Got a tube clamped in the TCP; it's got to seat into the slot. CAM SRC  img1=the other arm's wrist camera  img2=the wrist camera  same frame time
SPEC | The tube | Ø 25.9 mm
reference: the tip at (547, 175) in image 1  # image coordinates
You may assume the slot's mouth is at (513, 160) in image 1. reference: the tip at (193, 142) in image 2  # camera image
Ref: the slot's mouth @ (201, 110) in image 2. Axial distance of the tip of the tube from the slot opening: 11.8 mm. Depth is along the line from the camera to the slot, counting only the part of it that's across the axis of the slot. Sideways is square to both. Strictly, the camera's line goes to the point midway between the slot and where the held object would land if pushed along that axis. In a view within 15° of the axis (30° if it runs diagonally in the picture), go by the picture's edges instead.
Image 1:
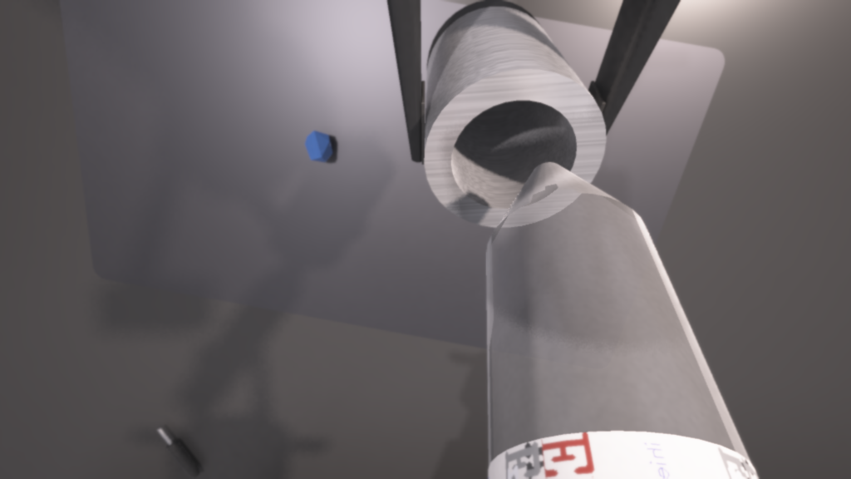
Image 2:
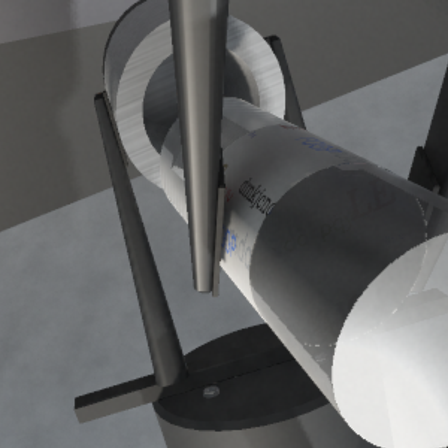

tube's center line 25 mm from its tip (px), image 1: (565, 262)
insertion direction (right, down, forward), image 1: [0.01, -0.67, 0.74]
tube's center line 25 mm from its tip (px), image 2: (221, 165)
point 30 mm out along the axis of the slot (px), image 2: (224, 139)
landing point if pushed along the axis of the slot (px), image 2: (186, 131)
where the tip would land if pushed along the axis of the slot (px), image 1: (536, 147)
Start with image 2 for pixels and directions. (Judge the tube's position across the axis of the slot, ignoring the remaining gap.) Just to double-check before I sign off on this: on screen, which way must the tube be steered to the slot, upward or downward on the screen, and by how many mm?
Upward, 5 mm
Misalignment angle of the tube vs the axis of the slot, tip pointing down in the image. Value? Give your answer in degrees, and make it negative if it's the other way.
2.8
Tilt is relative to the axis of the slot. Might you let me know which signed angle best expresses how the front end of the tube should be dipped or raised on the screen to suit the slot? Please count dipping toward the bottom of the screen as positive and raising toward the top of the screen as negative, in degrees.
-2.8°
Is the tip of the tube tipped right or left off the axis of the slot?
left
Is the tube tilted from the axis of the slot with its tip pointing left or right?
left
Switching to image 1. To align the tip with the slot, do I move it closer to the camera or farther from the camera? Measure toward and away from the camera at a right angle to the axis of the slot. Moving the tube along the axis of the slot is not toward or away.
farther
